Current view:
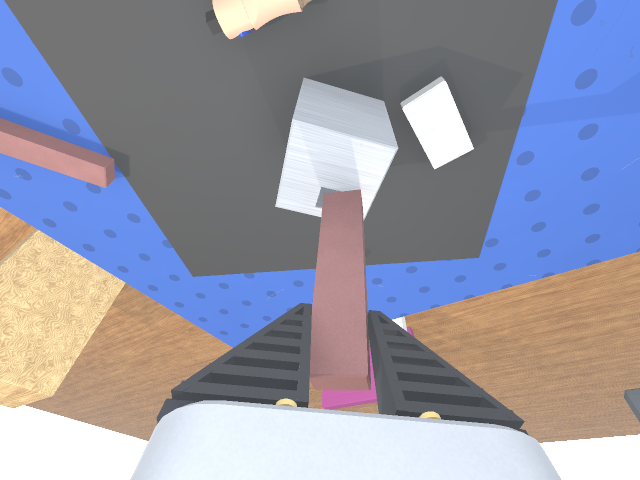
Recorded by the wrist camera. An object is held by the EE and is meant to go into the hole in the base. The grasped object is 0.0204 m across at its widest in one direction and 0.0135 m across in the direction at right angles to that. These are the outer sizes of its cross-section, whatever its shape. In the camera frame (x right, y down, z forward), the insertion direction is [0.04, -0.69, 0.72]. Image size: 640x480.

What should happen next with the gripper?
Swing the object's back end 2° towards the camera, pivoting on its tip. Twist it 25° clockwise, as seen from its back end. Move the object 4 mm left and 3 mm away from the camera. Then slide it straight in.
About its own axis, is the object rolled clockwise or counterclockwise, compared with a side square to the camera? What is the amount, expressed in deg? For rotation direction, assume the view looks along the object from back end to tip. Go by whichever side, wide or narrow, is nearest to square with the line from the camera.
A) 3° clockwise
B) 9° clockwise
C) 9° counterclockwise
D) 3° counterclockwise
C
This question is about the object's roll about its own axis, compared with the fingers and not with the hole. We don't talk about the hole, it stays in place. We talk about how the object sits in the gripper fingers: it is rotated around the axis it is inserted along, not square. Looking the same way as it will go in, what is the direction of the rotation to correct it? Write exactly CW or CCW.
CW
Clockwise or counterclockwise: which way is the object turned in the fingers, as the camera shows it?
counterclockwise
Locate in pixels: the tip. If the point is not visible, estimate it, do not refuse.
[343, 200]
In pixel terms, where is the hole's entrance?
[336, 201]
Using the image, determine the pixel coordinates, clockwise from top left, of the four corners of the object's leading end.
[325, 193], [359, 189], [361, 206], [328, 210]
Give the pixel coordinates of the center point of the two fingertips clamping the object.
[339, 311]
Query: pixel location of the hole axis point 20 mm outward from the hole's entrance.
[336, 224]
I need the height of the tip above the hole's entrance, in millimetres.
3
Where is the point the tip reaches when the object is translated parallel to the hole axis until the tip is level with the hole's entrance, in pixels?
[343, 197]
